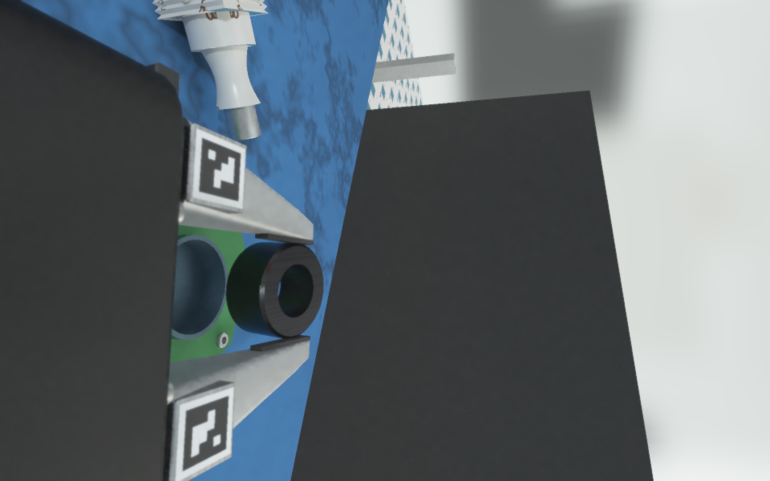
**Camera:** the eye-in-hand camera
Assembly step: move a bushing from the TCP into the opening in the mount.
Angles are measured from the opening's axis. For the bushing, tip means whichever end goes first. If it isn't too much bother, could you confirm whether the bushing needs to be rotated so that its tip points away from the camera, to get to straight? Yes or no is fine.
No
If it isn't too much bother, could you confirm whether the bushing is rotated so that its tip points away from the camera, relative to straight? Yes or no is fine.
Yes
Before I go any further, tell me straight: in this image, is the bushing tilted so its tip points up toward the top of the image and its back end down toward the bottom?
Yes
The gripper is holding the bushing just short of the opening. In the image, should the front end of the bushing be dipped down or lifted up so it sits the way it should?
down
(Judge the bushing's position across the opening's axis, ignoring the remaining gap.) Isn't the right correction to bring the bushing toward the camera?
Yes
